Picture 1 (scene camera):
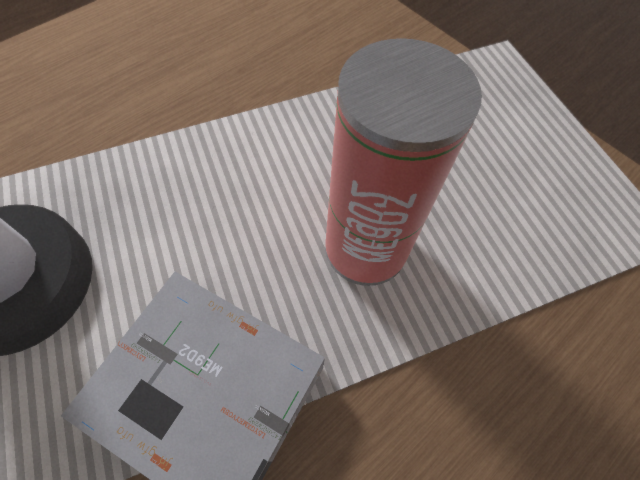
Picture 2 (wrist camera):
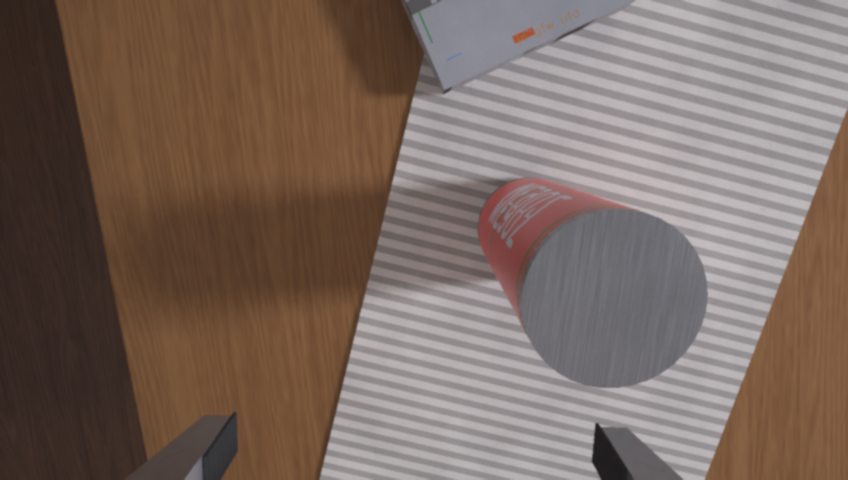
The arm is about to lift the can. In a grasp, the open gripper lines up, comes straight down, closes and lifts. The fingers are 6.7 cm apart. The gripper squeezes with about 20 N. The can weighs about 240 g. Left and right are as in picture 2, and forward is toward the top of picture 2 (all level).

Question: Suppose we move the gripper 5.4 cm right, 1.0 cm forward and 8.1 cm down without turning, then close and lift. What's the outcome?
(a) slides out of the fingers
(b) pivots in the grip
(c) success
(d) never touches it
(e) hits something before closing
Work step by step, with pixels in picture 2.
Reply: Open fingertips: (483, 276) and (686, 282)
Their height above the table: 10.9 cm
Way in: clear.
The fingers overlap it by 2.5 cm from their tips.
Width at the pads: 5.2 cm
Once gripped, the pads press on it head-on.
Weight: about 240 g
Center of mass: (558, 253), 0.1 cm horizontally from the middle of where it's gripped
The pads can hold that.
Answer: c

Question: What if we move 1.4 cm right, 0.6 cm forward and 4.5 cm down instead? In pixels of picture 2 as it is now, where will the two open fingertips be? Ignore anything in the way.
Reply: (344, 321) and (596, 329)

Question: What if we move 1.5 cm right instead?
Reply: (317, 431) and (672, 442)

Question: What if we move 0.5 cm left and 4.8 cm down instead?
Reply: (280, 339) and (523, 347)
